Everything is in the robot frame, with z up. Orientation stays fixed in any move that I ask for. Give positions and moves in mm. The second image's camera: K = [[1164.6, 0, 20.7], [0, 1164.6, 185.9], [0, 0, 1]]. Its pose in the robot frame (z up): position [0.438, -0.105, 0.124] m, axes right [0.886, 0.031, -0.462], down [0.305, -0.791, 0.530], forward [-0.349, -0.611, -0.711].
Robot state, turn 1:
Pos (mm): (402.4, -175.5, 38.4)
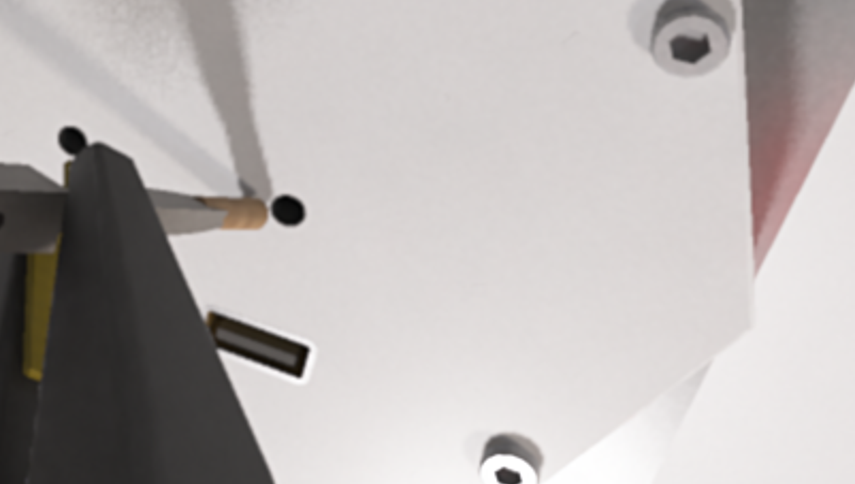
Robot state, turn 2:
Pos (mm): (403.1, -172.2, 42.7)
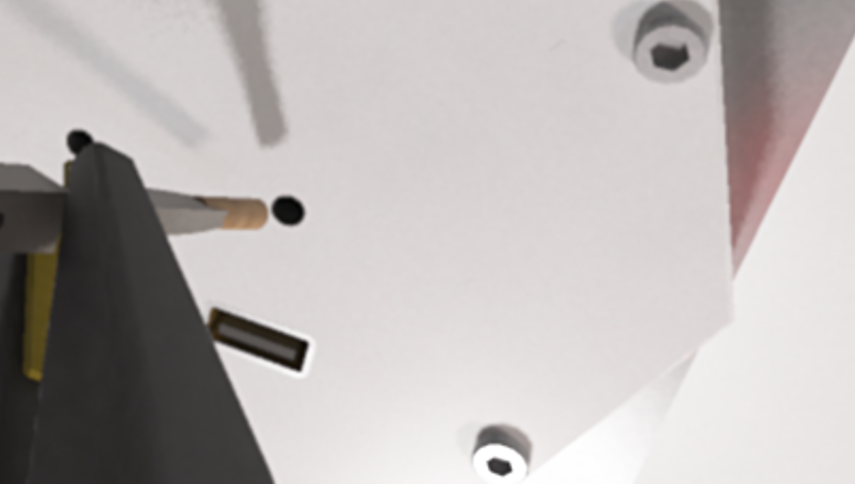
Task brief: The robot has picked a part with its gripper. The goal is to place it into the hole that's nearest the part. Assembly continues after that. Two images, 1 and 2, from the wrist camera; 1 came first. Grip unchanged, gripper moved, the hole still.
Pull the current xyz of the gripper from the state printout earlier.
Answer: (403.1, -172.2, 42.7)

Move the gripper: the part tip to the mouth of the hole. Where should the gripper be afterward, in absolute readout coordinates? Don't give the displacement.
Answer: (405.4, -174.6, 37.2)

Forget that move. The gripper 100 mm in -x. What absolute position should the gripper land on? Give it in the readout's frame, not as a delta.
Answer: (303.1, -172.2, 42.7)
